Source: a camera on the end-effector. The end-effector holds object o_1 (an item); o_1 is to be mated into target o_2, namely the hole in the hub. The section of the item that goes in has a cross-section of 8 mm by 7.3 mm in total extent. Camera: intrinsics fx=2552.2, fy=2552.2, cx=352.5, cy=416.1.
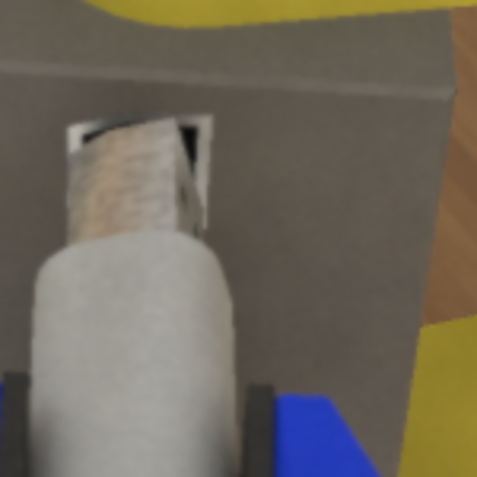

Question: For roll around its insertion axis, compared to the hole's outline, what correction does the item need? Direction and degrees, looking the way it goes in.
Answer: Clockwise 17°

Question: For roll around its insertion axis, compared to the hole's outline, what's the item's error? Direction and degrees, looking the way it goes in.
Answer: Counterclockwise 17°

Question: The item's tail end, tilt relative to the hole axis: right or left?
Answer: right

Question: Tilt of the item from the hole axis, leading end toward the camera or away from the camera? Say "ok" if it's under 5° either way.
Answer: ok

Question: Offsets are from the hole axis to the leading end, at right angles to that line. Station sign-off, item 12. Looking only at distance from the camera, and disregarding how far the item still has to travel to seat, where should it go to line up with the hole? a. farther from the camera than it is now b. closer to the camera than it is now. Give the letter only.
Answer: a
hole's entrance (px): [138, 172]
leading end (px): [135, 172]
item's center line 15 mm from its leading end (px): [134, 326]
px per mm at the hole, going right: 14.8
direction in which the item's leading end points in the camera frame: [-0.06, -0.70, 0.71]
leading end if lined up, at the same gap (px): [136, 204]
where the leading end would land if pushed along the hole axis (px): [137, 140]
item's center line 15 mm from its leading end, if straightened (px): [126, 323]
